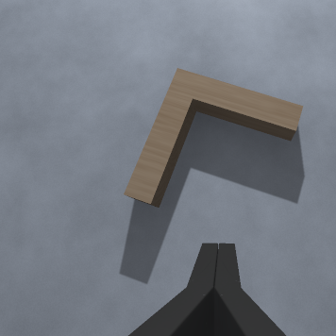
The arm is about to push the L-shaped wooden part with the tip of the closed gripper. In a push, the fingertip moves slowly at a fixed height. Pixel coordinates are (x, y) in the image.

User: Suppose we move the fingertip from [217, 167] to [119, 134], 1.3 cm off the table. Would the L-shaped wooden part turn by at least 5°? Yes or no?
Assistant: Yes
